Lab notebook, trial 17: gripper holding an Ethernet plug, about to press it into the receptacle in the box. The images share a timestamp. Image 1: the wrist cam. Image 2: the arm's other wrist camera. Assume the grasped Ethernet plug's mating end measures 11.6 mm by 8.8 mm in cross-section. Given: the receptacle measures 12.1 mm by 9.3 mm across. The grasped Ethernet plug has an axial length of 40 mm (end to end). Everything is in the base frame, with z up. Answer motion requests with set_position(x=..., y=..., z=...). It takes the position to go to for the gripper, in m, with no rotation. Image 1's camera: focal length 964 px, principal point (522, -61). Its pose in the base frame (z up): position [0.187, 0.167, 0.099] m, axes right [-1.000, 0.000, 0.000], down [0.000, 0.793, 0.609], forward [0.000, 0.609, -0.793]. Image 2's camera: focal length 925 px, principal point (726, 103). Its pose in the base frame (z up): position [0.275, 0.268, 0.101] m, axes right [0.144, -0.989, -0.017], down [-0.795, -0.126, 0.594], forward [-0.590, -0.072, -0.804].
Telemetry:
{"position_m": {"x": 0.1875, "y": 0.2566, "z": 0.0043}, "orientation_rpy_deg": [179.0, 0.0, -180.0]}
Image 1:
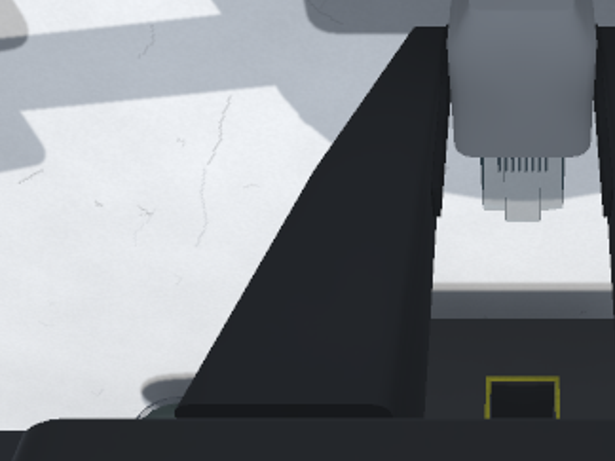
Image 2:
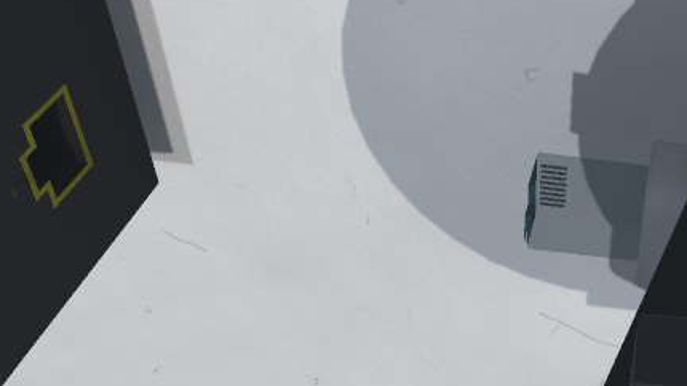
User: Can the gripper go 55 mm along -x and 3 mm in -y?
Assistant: set_position(x=0.1325, y=0.2536, z=0.0043)
